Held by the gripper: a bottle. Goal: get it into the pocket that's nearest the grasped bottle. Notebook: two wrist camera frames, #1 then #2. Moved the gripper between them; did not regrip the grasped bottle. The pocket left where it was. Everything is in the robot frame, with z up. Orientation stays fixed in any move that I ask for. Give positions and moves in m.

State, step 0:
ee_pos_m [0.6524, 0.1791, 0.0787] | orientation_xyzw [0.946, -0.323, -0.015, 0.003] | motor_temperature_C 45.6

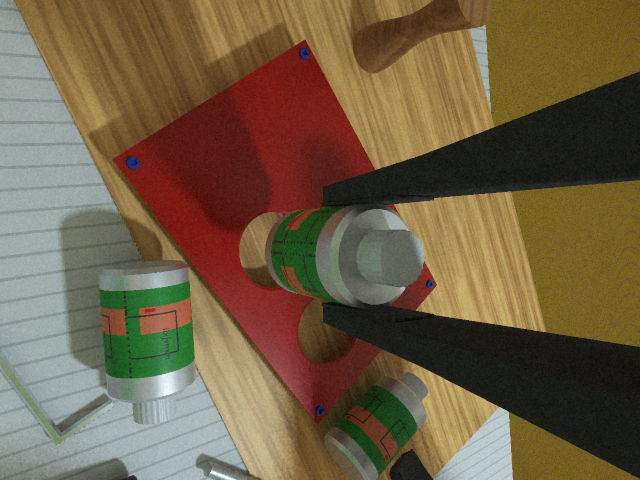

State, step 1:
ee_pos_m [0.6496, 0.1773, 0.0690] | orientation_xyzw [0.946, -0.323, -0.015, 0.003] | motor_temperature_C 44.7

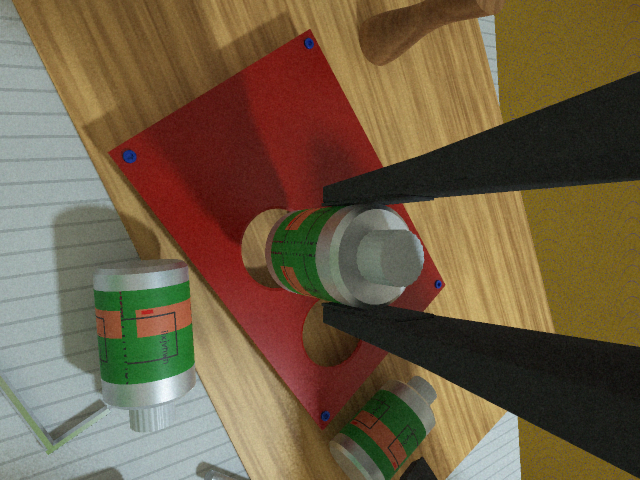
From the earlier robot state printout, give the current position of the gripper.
[0.6496, 0.1773, 0.0690]

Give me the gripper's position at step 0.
[0.6524, 0.1791, 0.0787]

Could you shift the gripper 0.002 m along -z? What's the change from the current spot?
[0.0000, 0.0000, -0.0020]
